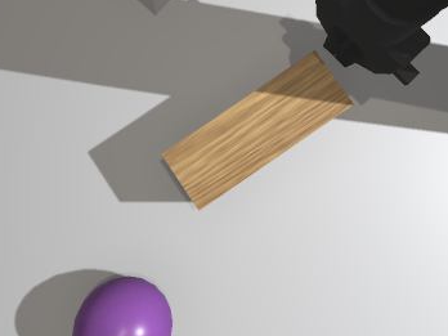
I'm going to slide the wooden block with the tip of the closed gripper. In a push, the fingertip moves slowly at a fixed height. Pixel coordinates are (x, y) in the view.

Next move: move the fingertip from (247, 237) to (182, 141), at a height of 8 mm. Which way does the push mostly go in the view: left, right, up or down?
up

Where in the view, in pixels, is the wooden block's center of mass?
(255, 132)

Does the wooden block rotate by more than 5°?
Yes
